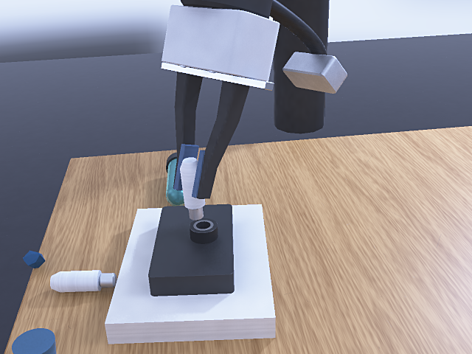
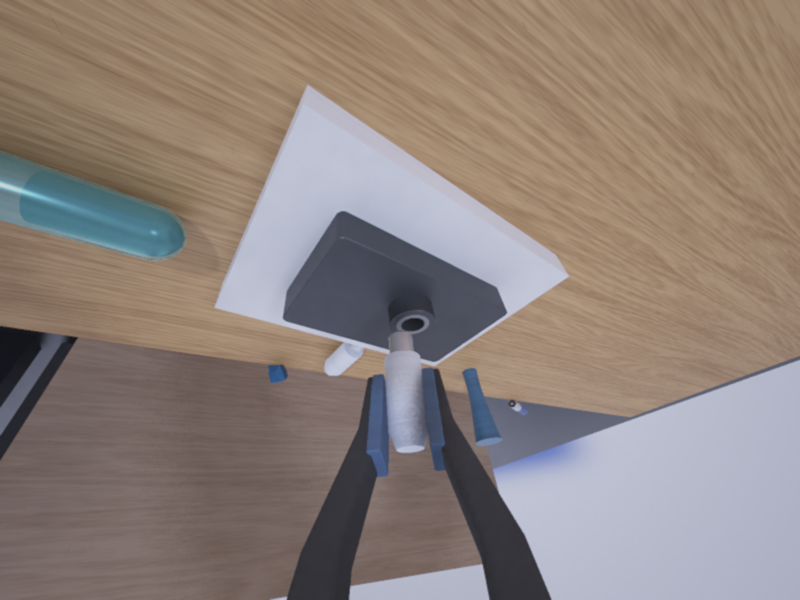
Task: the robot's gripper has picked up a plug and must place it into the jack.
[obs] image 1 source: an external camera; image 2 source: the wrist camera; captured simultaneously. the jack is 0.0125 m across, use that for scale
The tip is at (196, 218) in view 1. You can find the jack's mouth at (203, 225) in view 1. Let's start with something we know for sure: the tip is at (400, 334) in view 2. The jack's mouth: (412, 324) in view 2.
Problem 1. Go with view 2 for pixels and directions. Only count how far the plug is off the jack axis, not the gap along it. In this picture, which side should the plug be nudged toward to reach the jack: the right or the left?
It should be nudged toward the right.
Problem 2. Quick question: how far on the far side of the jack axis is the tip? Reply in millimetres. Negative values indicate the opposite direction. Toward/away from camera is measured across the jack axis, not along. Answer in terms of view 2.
1.0
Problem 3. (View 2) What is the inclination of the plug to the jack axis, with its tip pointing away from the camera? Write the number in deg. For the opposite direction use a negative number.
-1
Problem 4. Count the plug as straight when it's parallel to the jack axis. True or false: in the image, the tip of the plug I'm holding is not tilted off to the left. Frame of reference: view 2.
True
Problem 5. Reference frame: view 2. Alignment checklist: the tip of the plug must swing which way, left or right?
left
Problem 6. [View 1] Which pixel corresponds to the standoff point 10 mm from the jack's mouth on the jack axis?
(202, 215)
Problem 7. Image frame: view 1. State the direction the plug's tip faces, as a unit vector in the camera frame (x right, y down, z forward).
[0.07, 0.90, 0.43]
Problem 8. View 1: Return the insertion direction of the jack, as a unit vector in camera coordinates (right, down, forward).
[0.03, 0.89, 0.44]
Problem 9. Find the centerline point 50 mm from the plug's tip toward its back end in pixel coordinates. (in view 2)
(409, 436)
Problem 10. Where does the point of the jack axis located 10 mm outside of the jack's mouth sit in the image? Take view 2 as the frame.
(415, 341)
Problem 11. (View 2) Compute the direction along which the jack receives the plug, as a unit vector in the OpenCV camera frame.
[-0.10, -0.77, 0.63]
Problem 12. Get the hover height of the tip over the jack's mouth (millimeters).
4.3 mm
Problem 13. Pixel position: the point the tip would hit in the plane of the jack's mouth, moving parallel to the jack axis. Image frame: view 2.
(399, 327)
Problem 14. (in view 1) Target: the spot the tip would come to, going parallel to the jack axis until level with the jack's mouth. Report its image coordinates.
(197, 222)
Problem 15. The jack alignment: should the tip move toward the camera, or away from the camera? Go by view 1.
Toward
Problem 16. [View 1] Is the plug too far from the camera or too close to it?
Too far from the camera, by 5.3 mm.
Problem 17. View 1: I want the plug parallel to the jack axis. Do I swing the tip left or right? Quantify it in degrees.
Left, 2°
